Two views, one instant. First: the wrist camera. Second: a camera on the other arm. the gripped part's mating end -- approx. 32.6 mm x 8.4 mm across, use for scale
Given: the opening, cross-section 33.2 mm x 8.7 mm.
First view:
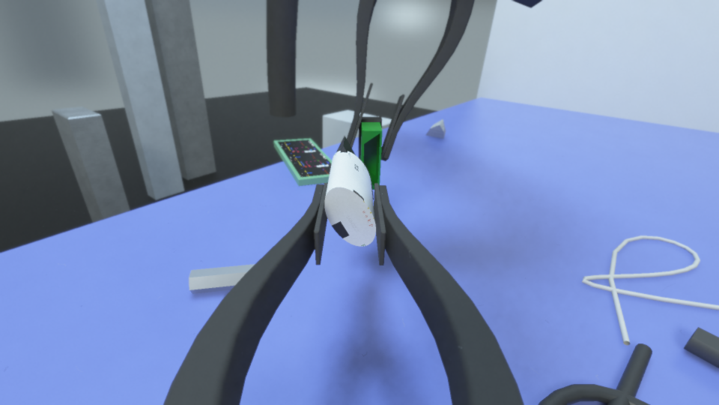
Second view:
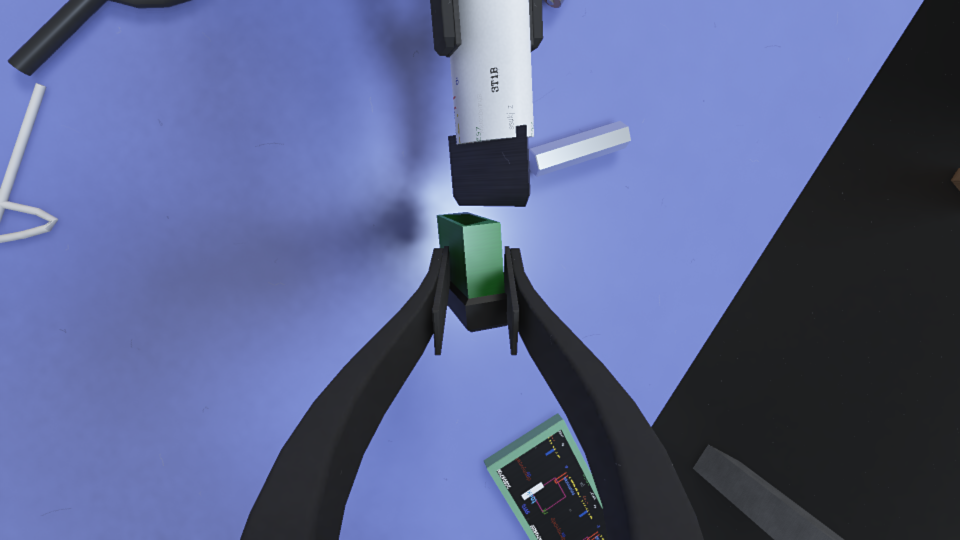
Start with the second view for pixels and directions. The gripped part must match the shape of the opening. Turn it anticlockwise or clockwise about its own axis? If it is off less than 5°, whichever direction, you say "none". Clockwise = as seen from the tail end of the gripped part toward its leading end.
Clockwise

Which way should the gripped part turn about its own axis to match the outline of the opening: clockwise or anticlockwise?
Clockwise

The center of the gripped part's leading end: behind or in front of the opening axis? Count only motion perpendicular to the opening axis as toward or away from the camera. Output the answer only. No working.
Behind

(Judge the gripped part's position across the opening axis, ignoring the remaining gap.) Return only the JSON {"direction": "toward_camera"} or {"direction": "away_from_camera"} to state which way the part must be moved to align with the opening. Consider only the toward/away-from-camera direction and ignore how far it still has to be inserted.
{"direction": "toward_camera"}

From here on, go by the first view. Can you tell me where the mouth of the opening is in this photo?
(371, 161)

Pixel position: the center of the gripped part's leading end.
(352, 162)

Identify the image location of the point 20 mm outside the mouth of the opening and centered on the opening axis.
(373, 174)

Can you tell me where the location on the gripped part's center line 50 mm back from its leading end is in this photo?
(351, 202)

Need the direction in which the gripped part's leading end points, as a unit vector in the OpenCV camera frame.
[-0.01, -0.45, 0.89]

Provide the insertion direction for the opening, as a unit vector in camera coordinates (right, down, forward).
[-0.01, -0.45, 0.90]

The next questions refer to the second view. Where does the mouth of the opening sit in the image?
(465, 218)

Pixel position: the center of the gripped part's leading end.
(497, 205)

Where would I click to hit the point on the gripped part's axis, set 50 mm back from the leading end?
(487, 34)

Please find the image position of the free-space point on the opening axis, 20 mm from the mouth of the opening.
(459, 153)

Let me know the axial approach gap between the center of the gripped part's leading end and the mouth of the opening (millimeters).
3.2 mm

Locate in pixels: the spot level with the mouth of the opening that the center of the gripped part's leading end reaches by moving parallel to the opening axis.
(498, 214)

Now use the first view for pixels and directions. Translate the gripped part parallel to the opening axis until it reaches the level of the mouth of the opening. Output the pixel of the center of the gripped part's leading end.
(352, 160)

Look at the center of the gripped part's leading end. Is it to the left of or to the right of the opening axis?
Left

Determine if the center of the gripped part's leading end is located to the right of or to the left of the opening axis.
Left
